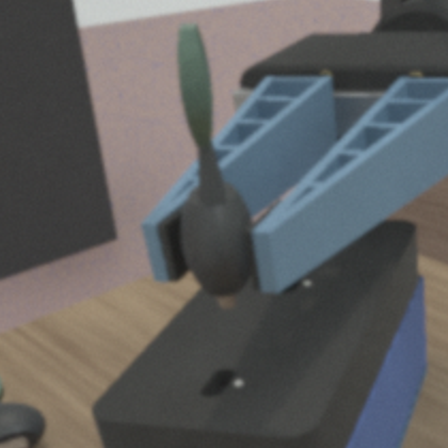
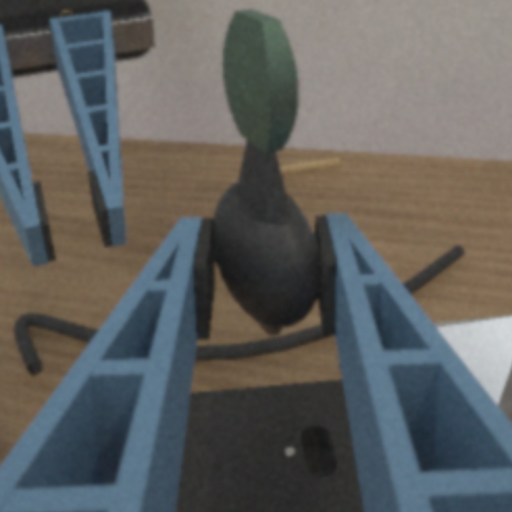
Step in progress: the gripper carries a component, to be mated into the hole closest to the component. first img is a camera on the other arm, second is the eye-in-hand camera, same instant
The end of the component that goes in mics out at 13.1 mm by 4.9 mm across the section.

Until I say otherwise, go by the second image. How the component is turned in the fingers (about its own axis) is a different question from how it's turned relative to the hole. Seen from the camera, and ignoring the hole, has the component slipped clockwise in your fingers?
No
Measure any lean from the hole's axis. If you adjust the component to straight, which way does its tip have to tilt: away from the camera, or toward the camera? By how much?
Toward the camera, 3 degrees
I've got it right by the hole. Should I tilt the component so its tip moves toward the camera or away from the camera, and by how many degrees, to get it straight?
Tip toward the camera, 3°
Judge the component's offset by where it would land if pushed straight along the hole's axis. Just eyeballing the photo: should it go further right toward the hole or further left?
It should go further right.
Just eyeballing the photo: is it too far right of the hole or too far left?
It's too far left.
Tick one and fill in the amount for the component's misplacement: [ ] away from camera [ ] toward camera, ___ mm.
Away from camera, 3.8 mm
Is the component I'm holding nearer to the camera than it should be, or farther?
It's farther than it should be.
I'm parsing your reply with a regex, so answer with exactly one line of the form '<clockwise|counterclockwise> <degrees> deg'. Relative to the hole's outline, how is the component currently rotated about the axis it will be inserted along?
counterclockwise 22 deg
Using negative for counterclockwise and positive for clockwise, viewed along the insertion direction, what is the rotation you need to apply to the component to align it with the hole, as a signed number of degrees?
+22°
